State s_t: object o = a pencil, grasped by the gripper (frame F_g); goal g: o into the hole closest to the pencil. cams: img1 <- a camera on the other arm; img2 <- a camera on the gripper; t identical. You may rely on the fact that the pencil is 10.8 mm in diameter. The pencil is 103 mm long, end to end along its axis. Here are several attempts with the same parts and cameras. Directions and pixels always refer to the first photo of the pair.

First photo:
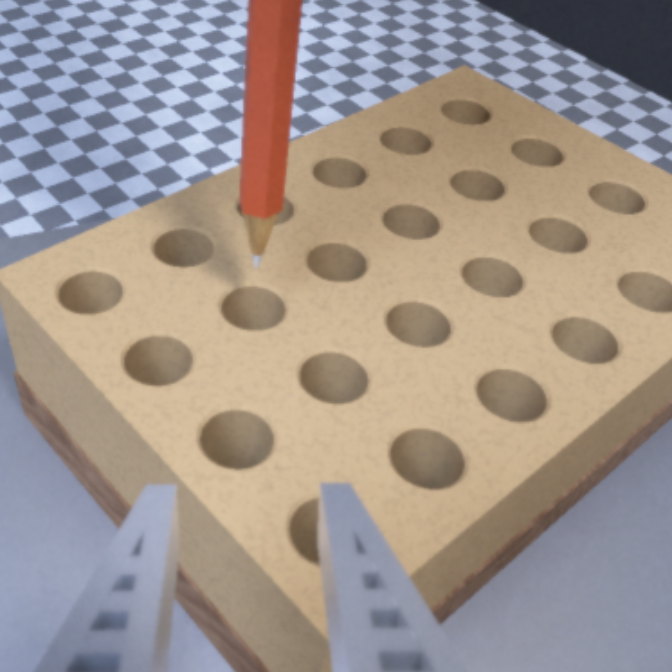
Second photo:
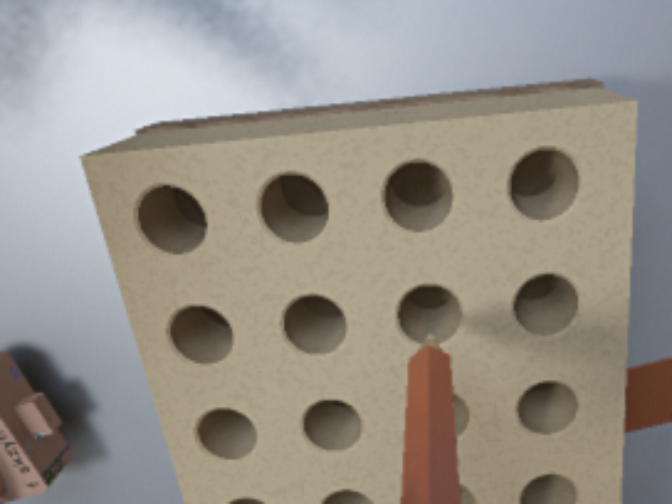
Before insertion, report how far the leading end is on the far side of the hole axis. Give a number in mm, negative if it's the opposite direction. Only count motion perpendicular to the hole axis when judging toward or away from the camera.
0.0
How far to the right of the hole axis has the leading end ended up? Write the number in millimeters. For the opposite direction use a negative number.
0.0
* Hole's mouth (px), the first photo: (253, 305)
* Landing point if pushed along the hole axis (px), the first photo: (253, 305)

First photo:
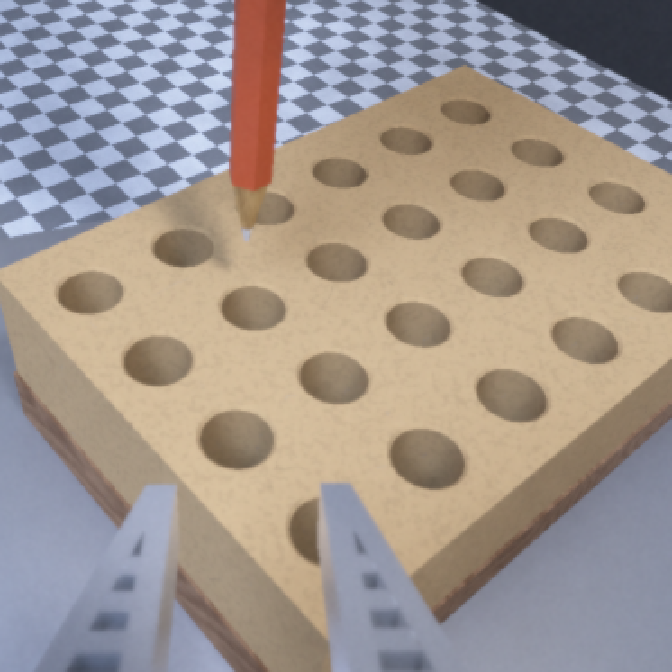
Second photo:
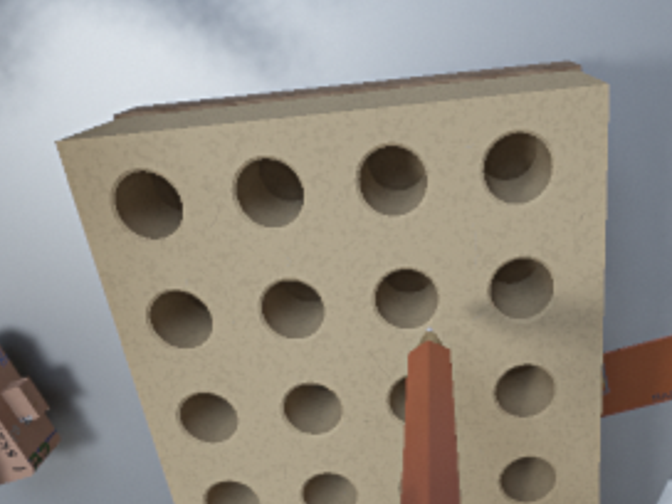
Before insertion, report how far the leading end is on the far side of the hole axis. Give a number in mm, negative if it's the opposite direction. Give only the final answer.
5.5
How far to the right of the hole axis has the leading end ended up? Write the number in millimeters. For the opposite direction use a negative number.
-2.9
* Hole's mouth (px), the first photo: (253, 305)
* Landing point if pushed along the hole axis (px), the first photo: (243, 290)

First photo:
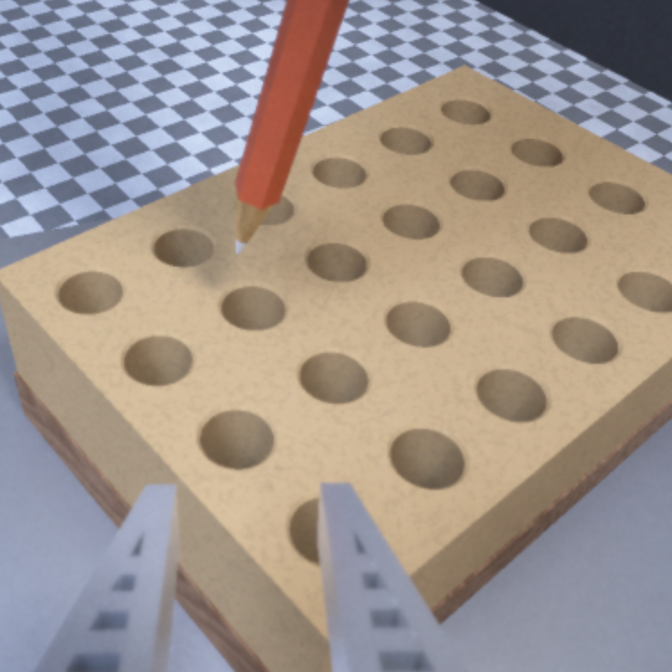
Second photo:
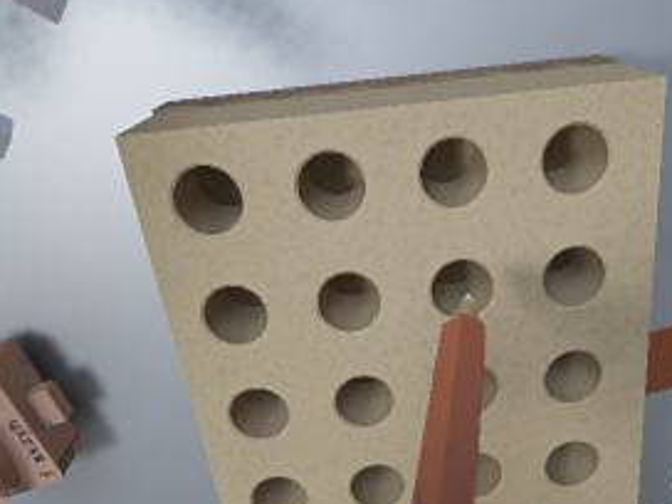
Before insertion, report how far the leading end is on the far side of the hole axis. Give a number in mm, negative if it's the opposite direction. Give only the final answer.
-5.3
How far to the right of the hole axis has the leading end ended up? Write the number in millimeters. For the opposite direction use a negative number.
-4.7
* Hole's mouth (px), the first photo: (253, 305)
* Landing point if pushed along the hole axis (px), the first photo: (234, 318)

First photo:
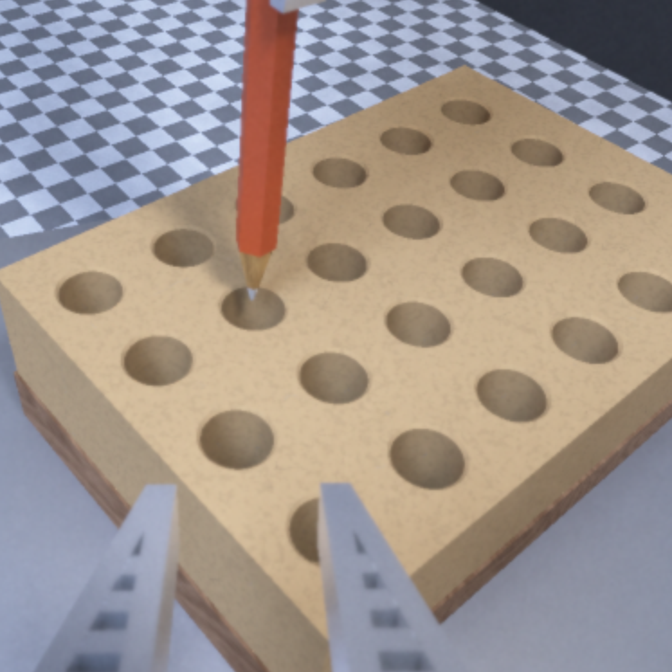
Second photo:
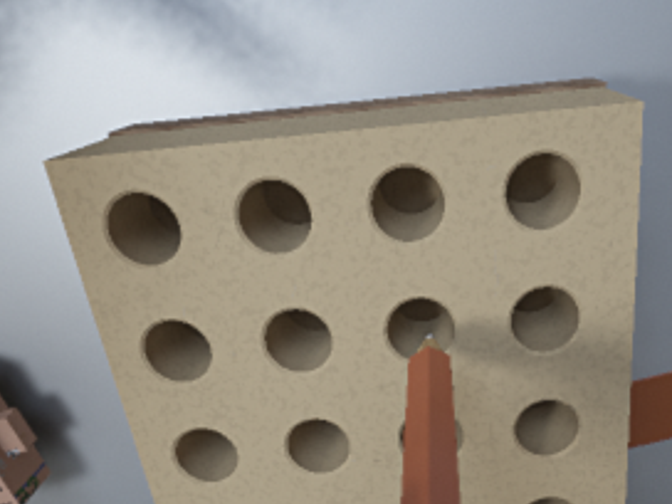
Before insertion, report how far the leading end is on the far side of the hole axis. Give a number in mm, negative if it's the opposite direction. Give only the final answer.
2.5
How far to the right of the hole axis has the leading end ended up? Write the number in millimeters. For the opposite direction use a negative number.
-0.5
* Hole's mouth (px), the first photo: (253, 305)
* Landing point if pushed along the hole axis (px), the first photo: (252, 299)
